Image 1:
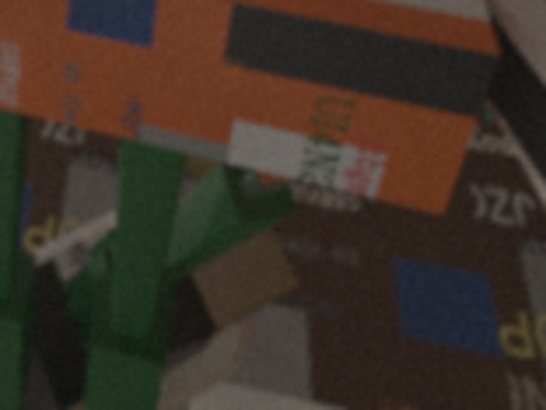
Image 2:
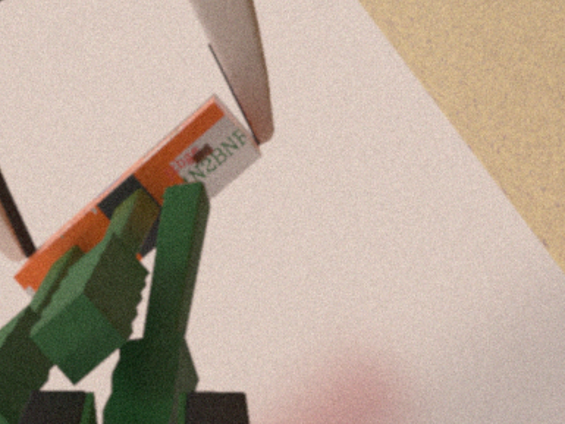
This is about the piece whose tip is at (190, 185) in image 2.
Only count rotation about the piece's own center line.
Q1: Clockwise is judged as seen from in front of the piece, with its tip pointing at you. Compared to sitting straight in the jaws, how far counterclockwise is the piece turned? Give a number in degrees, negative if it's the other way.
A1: -12
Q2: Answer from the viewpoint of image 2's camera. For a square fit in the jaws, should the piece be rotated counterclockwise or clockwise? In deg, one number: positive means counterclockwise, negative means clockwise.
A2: -12
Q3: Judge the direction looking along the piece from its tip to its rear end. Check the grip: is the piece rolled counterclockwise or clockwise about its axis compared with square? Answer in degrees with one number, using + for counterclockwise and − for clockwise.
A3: -12
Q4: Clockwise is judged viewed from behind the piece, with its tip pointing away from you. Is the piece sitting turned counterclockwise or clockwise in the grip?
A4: Counterclockwise
